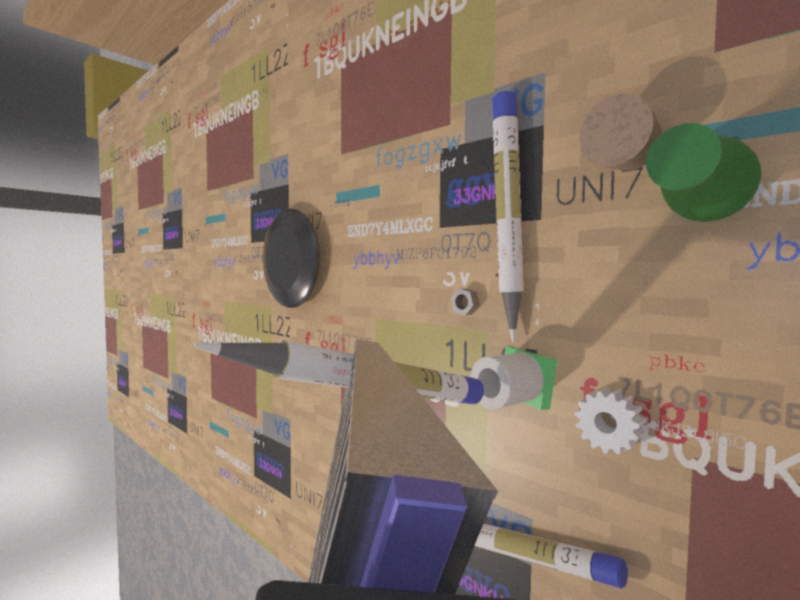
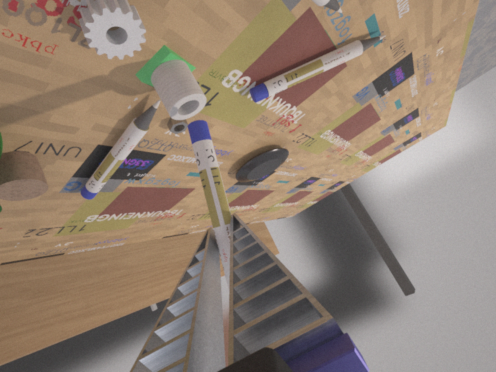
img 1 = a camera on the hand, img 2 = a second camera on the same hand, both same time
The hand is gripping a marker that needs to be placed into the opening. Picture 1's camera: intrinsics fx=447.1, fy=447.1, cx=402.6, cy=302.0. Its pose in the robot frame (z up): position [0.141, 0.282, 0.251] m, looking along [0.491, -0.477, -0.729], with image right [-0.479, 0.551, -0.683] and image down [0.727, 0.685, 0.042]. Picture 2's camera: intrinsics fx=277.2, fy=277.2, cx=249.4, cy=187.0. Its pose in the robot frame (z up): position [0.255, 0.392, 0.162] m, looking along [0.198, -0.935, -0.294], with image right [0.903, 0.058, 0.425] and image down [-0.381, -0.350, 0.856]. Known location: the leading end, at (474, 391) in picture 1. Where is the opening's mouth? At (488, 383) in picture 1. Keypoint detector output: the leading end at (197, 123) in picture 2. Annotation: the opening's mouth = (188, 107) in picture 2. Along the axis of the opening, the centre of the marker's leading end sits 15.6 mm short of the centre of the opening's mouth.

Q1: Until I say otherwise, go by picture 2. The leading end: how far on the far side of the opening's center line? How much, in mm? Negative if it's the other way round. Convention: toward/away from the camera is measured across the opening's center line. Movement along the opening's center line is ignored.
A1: -4

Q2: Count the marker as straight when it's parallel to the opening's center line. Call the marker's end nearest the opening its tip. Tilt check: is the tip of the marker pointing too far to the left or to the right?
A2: right

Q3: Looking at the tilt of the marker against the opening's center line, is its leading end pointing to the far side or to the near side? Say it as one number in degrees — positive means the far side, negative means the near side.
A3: -4

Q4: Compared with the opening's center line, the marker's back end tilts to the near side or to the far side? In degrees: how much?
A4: Far side, 4 degrees
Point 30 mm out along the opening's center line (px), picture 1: (450, 390)
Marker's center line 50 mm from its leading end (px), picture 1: (409, 380)
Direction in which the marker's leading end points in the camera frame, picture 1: [0.71, 0.23, 0.66]
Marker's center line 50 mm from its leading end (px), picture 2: (214, 190)
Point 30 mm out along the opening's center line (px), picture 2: (207, 141)
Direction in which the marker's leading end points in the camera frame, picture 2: [-0.26, -0.96, 0.09]
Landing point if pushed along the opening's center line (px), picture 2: (187, 105)
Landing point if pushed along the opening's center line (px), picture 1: (493, 387)
